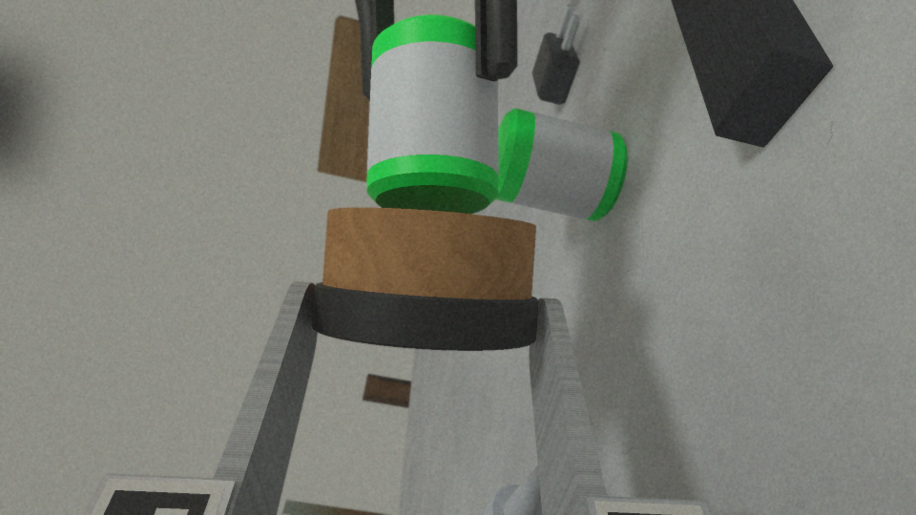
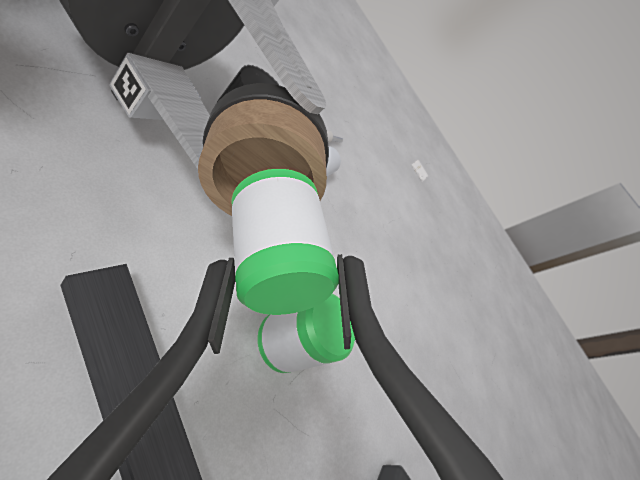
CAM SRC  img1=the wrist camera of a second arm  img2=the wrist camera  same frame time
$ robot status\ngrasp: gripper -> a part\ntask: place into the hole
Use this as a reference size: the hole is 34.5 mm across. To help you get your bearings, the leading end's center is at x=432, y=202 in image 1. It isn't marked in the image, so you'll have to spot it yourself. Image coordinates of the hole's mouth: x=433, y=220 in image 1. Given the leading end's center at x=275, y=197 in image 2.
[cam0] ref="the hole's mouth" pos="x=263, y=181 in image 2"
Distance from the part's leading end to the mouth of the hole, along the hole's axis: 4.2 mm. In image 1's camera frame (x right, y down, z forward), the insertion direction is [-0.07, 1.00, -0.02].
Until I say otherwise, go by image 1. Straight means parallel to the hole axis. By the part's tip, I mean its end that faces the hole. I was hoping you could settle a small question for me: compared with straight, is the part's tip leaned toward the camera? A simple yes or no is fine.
Yes

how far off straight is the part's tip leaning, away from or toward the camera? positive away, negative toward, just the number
-10°

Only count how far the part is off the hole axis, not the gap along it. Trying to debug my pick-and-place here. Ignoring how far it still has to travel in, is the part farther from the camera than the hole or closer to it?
Farther

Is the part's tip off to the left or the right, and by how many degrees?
The right, 3°

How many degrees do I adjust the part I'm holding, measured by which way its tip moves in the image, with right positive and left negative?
-3°
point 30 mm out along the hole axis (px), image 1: x=442, y=80
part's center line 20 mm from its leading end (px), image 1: x=434, y=119
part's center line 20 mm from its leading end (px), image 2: x=282, y=243
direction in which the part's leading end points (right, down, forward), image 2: [-0.19, -0.80, 0.57]
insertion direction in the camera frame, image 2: [-0.03, -0.76, 0.65]
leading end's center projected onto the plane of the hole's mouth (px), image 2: x=275, y=189
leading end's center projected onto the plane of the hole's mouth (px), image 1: x=431, y=221

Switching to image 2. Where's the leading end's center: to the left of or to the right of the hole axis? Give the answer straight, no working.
right
